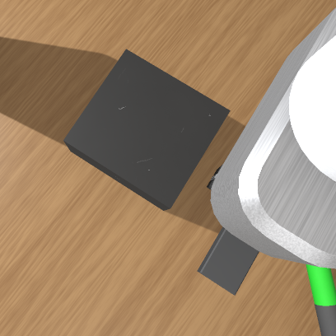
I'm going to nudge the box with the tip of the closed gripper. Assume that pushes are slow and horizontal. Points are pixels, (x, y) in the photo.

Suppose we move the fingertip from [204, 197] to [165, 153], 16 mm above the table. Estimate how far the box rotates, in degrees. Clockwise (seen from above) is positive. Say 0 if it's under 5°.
0
